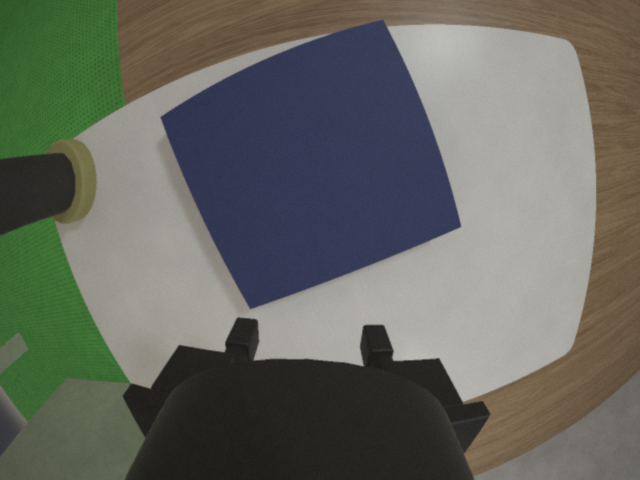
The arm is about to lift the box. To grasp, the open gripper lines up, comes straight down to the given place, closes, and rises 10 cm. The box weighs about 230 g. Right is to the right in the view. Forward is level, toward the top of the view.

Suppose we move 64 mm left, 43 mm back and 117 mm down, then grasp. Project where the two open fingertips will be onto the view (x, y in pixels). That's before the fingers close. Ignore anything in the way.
(218, 291) and (262, 295)

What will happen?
A finger hits the box on the way in.
